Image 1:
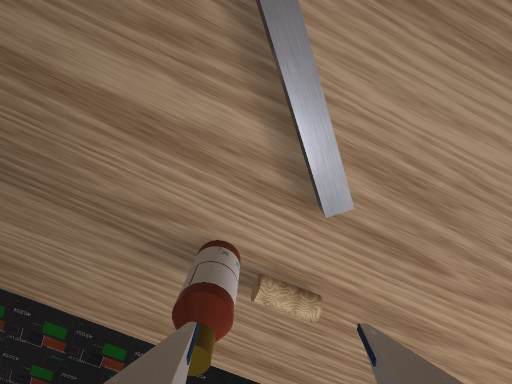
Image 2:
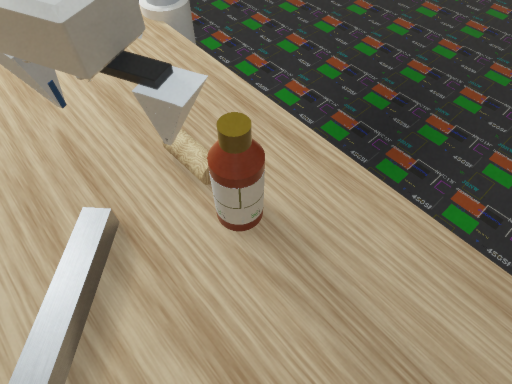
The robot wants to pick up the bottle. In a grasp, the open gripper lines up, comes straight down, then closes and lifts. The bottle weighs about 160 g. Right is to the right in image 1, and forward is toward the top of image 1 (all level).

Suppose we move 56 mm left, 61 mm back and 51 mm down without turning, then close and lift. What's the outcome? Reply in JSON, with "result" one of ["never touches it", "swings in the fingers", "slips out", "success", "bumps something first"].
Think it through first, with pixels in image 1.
Open fingertips: [145, 338] and [249, 339]
Their height above the table: 113 mm
Way in: clear.
The fingers overlap it by 18 mm from their tips.
Width at the pads: 27 mm
Once gripped, the pads press on it head-on.
Weight: about 160 g
Center of mass: [210, 290], 1 mm horizontally from the middle of where it's gripped
The pads can hold that.
Answer: {"result": "success"}

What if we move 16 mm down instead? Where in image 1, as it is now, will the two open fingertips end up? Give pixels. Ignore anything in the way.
[205, 303] and [347, 304]

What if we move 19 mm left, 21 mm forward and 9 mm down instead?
[163, 278] and [317, 279]

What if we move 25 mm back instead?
[202, 362] and [352, 364]

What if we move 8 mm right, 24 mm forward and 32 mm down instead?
[222, 251] and [356, 252]
